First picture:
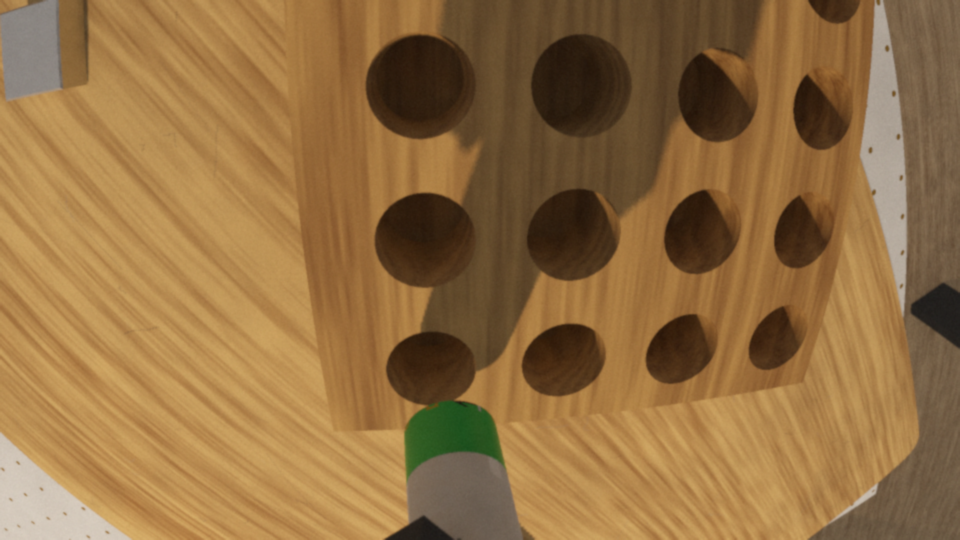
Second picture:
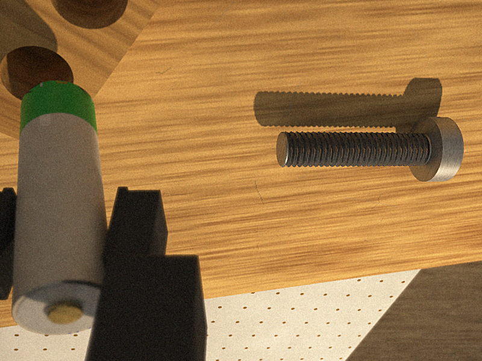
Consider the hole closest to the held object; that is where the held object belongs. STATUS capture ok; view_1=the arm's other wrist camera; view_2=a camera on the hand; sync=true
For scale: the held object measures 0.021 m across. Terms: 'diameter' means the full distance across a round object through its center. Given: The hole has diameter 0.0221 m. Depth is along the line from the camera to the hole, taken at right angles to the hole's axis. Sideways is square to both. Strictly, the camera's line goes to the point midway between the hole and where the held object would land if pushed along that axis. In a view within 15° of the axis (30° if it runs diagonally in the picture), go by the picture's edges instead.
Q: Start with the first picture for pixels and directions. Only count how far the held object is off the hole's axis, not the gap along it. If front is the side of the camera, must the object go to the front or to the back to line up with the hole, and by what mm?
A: To the front, 6.8 mm.
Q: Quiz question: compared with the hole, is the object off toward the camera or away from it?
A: Away from it
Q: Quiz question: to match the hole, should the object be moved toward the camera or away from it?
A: Toward it
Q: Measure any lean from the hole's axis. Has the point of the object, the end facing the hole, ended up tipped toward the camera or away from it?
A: Toward the camera
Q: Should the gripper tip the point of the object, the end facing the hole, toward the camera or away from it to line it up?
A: Away from it
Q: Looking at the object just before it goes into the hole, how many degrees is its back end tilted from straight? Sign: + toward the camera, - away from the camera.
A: -5°
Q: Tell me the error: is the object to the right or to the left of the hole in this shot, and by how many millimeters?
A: To the right, 3.2 millimeters
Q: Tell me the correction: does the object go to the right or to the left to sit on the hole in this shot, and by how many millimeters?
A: To the left, 3.2 millimeters
